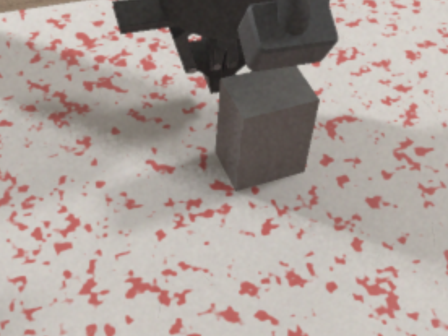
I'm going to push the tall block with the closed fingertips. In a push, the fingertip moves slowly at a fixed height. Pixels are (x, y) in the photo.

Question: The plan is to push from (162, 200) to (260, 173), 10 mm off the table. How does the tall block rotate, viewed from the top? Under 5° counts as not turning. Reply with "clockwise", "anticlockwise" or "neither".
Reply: anticlockwise
